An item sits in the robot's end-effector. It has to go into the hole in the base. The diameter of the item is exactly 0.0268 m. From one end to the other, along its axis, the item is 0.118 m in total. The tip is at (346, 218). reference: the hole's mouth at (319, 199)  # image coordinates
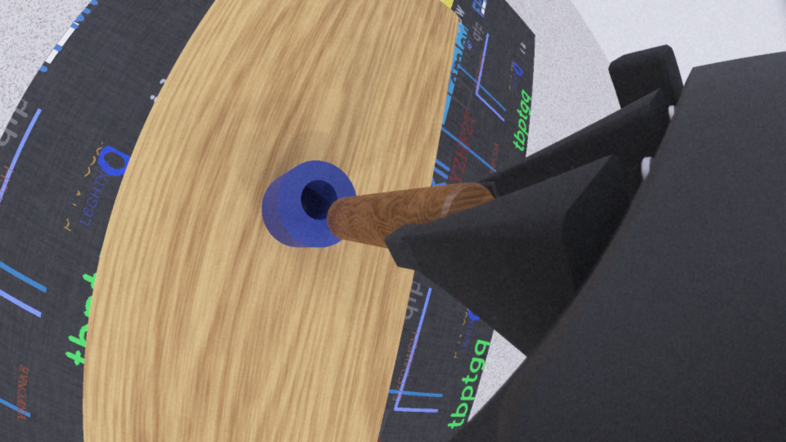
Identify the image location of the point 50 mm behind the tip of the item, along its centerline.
(381, 219)
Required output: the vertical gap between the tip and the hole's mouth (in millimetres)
20.6 mm
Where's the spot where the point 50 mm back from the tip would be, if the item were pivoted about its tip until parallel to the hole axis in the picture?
(393, 211)
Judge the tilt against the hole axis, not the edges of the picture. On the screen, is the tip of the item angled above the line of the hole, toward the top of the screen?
Yes
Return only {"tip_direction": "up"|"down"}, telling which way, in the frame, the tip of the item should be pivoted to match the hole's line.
{"tip_direction": "down"}
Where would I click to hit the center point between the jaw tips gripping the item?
(439, 218)
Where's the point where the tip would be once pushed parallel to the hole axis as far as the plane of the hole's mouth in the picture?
(332, 220)
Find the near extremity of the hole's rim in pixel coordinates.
(301, 203)
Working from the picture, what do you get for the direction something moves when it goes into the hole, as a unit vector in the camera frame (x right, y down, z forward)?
[-0.59, 0.06, 0.80]
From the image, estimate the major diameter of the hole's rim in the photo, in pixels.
40 px
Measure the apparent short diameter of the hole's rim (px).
36 px
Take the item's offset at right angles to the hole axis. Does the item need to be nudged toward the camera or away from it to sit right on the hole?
Toward it
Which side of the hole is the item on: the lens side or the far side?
the far side
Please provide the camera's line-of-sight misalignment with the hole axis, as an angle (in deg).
25°
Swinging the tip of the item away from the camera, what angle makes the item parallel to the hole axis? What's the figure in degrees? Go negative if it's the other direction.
-9
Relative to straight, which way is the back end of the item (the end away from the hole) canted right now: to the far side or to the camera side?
Camera side
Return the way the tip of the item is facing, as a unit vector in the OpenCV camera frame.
[-0.47, -0.02, 0.88]
